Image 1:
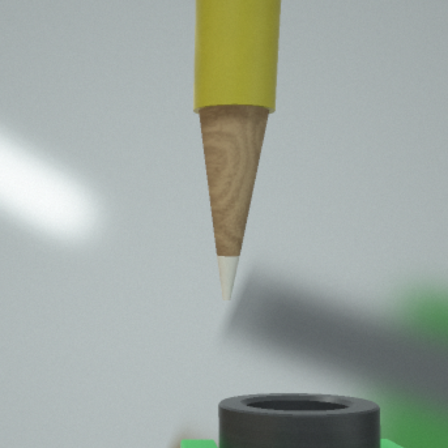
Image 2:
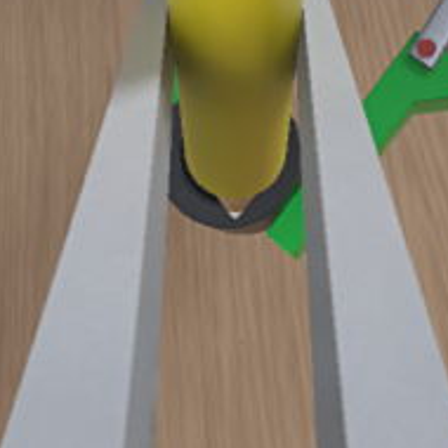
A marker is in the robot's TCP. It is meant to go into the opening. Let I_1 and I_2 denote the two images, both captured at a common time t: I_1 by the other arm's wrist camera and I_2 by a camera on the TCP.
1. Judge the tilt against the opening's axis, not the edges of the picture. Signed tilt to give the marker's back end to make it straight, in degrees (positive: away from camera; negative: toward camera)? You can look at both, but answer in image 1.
+14°
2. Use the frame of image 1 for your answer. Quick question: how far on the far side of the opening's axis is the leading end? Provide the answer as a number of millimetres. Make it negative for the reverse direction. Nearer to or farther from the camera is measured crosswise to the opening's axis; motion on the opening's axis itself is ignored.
5.0
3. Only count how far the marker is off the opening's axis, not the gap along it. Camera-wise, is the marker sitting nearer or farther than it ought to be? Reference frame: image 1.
farther
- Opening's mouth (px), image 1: (296, 402)
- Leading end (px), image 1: (226, 299)
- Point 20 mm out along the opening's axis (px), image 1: (294, 305)
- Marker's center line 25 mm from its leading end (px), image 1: (231, 184)
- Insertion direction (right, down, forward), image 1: [0.01, 1.00, -0.03]
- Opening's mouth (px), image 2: (226, 152)
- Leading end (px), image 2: (235, 213)
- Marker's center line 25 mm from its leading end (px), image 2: (235, 175)
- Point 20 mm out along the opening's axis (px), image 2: (212, 140)
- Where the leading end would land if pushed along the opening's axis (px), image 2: (249, 220)
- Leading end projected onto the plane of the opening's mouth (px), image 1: (228, 398)
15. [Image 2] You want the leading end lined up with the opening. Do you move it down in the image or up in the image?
Up
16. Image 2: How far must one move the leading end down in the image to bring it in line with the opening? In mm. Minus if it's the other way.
-14.4
